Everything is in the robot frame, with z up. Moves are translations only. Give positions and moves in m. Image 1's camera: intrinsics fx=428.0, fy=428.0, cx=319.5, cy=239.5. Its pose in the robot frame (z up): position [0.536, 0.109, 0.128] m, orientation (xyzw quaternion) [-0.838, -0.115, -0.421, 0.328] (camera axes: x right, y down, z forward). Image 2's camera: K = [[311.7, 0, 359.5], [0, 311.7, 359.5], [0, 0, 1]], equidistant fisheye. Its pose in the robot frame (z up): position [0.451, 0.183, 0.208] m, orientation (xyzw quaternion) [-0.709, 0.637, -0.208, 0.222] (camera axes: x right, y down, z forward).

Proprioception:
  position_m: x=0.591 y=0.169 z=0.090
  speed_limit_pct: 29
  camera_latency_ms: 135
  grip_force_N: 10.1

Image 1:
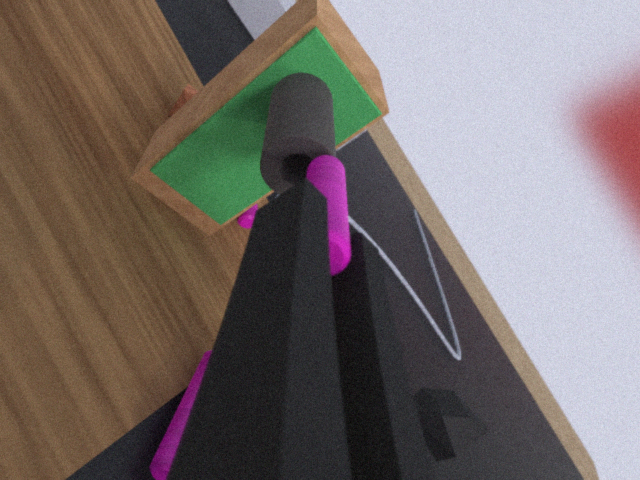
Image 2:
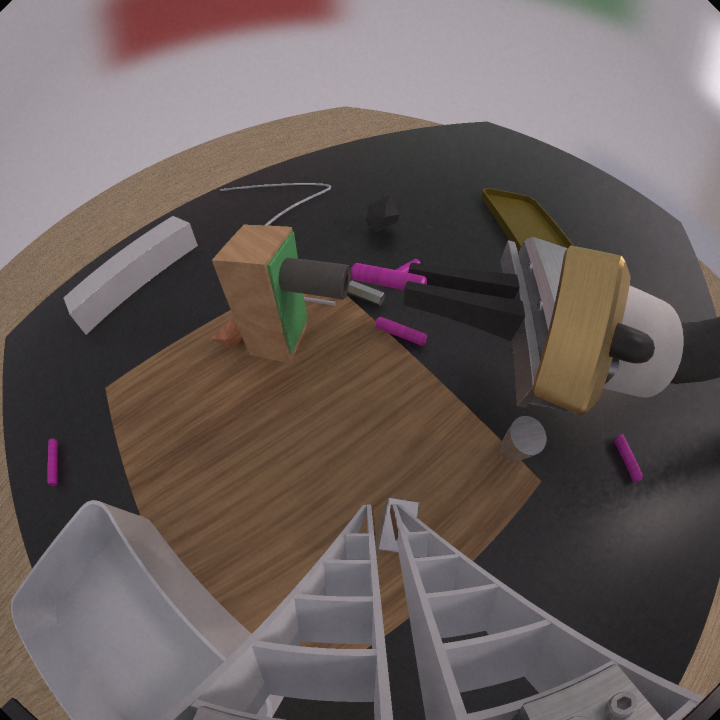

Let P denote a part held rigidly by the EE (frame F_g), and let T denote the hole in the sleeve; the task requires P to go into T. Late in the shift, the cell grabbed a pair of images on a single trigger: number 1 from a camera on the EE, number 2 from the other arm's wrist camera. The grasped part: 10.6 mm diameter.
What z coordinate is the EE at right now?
0.090 m
